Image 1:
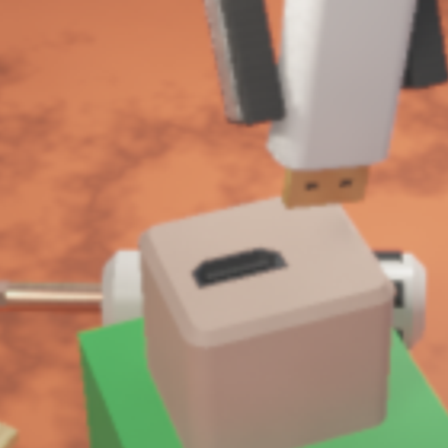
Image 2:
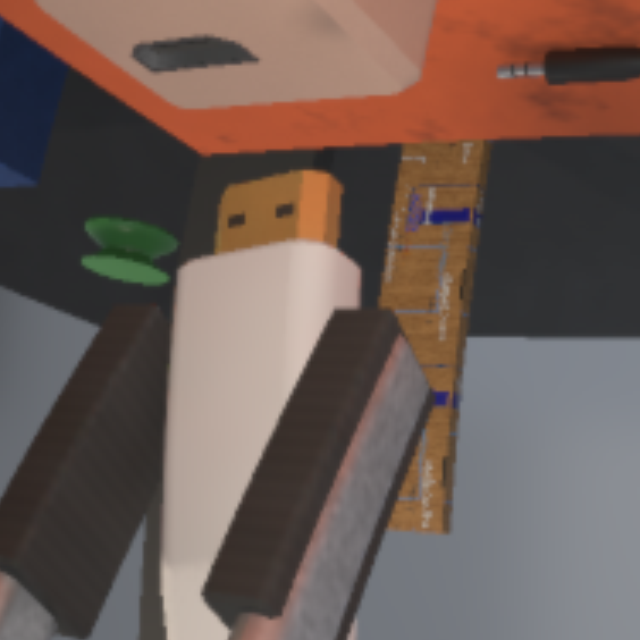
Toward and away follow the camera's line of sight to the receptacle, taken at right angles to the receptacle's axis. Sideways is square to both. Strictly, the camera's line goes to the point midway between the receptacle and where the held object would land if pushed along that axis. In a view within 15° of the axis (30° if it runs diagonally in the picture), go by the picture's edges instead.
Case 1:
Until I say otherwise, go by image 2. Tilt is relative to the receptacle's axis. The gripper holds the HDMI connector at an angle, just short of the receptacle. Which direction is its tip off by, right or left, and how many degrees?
Left, 4 degrees

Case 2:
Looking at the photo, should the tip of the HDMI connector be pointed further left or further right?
It should be pointed further right.

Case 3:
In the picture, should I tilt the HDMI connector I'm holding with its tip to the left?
No

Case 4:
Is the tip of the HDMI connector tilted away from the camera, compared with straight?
Yes

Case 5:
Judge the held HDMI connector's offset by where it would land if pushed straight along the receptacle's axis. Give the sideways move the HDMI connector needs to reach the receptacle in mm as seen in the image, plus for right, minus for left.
-13.0 mm

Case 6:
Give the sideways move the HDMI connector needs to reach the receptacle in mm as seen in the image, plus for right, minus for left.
-13.0 mm
